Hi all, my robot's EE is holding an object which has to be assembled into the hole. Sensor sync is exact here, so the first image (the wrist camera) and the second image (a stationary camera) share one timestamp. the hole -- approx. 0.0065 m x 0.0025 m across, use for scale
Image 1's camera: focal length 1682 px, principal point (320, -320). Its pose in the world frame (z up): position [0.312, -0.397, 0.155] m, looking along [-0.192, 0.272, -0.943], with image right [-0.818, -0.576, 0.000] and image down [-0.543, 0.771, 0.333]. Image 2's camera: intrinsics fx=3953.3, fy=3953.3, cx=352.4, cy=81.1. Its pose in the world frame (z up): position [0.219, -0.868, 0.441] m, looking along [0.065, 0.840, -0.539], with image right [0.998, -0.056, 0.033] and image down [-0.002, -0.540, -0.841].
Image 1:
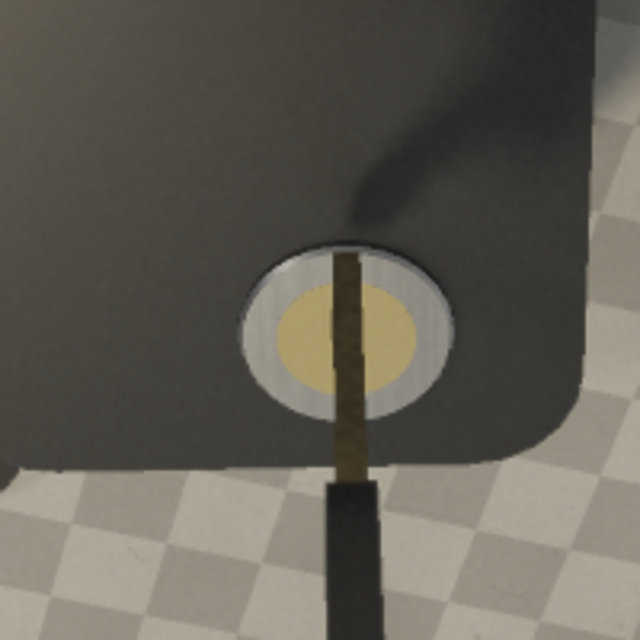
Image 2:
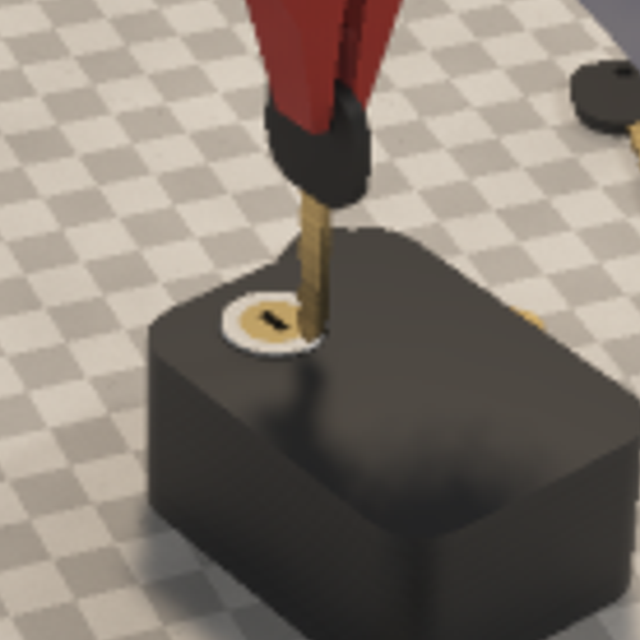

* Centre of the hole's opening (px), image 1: (346, 339)
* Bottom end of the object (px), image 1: (346, 260)
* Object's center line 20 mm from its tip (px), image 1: (350, 441)
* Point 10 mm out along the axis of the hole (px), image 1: (348, 424)
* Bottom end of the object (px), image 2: (310, 339)
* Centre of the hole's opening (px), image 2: (274, 321)
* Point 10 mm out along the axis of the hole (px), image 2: (275, 274)
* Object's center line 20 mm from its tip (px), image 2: (313, 243)
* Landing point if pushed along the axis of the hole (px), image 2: (310, 349)
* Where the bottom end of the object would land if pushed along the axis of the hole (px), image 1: (346, 243)
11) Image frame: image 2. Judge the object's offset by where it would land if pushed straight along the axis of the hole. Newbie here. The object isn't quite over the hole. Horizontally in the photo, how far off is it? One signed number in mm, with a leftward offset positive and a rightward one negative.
-6 mm
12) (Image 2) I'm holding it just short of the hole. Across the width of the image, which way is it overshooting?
To the right.
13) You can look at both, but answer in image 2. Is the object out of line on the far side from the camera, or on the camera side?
On the camera side, 8 mm.
